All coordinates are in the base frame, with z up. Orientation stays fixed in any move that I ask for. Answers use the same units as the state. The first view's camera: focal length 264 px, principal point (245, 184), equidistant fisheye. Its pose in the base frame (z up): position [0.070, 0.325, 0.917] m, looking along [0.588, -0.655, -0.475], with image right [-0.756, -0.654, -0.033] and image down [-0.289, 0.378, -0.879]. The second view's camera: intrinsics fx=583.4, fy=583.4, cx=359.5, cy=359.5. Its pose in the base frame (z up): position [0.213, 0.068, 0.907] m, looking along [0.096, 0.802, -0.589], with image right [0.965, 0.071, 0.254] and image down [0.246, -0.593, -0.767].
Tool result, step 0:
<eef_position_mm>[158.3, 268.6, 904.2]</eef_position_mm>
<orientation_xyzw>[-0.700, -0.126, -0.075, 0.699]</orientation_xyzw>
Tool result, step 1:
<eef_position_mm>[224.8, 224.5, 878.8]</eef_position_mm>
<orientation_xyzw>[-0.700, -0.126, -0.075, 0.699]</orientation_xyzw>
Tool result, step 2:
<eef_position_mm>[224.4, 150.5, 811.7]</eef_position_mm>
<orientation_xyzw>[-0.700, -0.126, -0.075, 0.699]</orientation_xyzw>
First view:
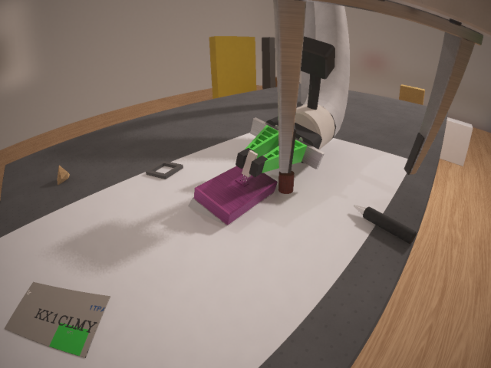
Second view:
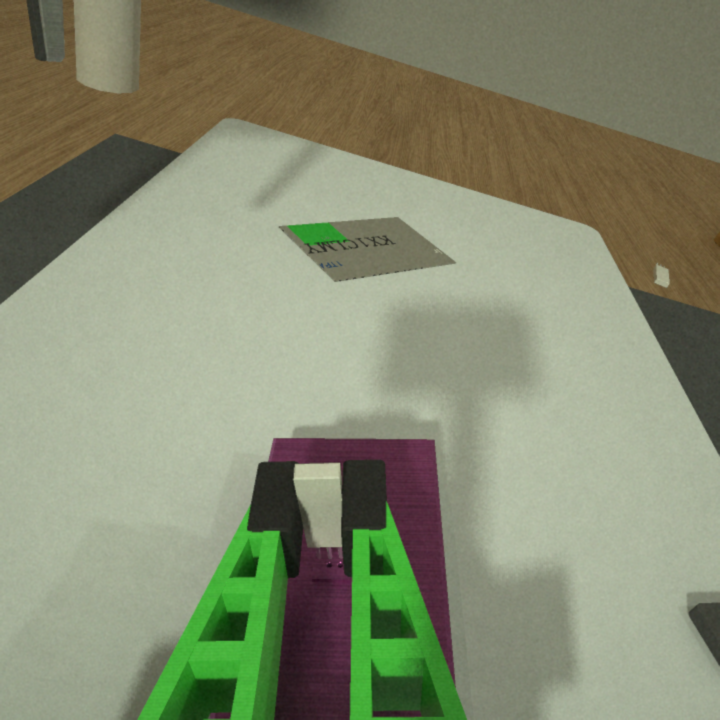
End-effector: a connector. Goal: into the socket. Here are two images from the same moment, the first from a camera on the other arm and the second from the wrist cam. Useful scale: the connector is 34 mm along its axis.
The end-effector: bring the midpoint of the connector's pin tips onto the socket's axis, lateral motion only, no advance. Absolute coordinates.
[226.6, 149.9, 812.3]

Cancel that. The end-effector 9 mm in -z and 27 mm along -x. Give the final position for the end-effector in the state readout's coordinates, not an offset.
[197.4, 150.5, 802.7]

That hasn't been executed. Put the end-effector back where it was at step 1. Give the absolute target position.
[224.8, 224.5, 878.8]
